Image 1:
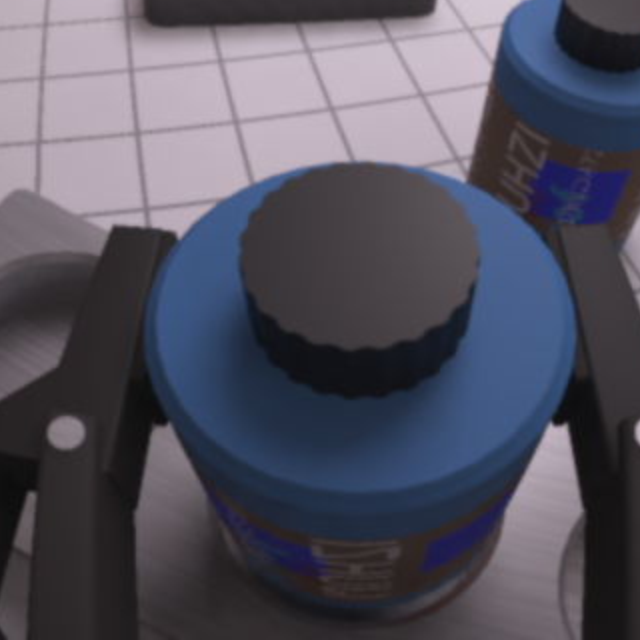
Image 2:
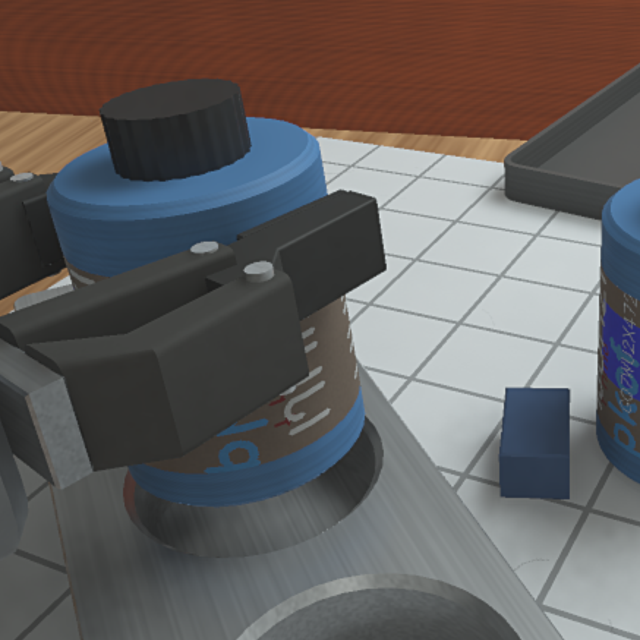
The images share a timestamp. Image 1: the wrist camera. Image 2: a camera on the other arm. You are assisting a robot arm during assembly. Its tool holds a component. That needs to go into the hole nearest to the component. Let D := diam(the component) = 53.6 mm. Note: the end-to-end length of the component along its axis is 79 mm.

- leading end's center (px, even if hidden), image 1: (360, 482)
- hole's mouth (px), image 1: (357, 494)
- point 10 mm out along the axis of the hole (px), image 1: (361, 478)
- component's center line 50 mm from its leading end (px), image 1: (359, 368)
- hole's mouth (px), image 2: (255, 464)
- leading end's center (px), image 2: (249, 436)
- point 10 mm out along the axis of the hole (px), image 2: (249, 430)
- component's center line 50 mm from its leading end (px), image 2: (202, 236)
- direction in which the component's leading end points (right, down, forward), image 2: [0.10, 0.89, 0.45]
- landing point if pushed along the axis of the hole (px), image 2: (254, 465)
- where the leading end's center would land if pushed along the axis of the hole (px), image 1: (357, 495)

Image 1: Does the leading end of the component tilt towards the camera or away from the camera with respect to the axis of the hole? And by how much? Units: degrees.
away, 1°

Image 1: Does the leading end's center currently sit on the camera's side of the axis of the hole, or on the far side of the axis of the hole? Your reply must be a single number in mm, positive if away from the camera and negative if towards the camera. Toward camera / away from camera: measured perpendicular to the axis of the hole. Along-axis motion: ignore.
-0.2

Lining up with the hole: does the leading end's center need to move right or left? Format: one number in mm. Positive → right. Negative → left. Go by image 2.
0.2
